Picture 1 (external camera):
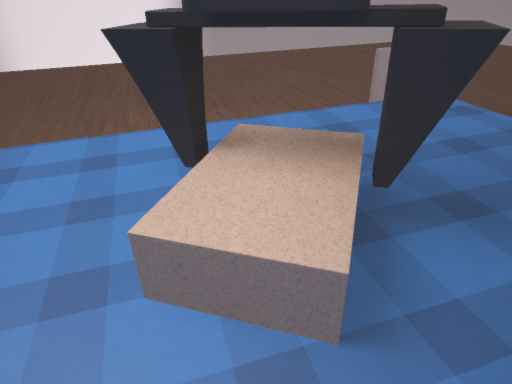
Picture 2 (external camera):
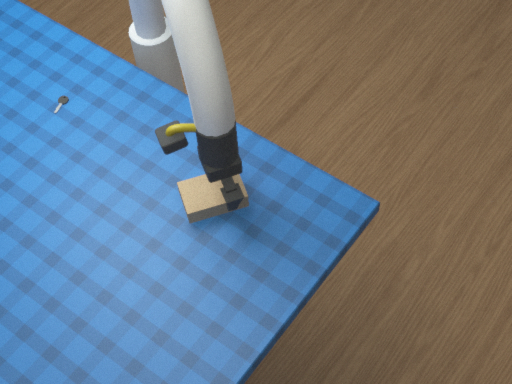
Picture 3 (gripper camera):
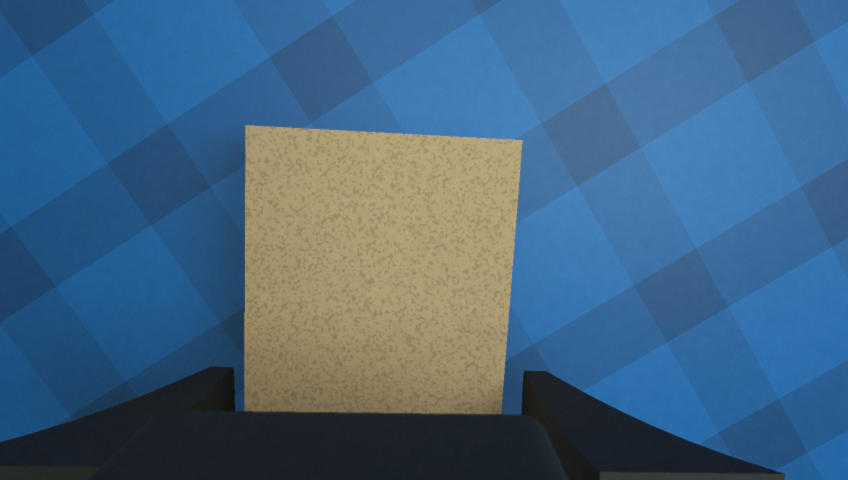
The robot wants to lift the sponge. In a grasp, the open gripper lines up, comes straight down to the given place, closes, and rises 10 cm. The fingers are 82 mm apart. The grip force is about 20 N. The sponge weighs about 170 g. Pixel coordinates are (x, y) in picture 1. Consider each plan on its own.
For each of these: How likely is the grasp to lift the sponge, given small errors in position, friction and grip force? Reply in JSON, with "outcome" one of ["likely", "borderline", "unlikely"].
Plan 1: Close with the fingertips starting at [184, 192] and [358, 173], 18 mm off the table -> {"outcome": "unlikely"}
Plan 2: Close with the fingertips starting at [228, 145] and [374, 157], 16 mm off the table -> {"outcome": "likely"}
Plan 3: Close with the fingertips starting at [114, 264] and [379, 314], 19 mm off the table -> {"outcome": "borderline"}
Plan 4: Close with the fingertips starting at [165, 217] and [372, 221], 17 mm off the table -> {"outcome": "likely"}
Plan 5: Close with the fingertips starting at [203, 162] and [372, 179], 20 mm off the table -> {"outcome": "likely"}
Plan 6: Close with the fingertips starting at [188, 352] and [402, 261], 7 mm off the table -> {"outcome": "unlikely"}
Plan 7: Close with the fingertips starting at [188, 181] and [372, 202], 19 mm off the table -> {"outcome": "likely"}
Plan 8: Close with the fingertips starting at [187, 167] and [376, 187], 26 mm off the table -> {"outcome": "likely"}
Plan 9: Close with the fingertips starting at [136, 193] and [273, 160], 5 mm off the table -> {"outcome": "unlikely"}
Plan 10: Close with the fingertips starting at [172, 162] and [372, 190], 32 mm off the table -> {"outcome": "unlikely"}
